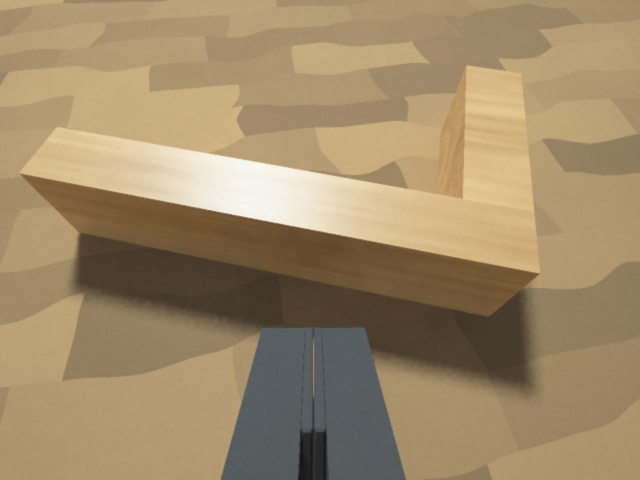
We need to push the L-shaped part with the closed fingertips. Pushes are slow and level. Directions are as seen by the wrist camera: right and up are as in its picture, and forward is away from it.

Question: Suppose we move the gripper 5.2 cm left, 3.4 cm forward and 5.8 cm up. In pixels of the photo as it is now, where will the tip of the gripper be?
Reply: (175, 166)

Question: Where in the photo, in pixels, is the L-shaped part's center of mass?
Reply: (341, 203)

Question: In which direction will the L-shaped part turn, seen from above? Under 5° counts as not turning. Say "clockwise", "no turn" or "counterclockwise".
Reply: clockwise

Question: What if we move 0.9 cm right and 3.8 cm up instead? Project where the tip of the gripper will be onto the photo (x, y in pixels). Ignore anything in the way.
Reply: (346, 215)
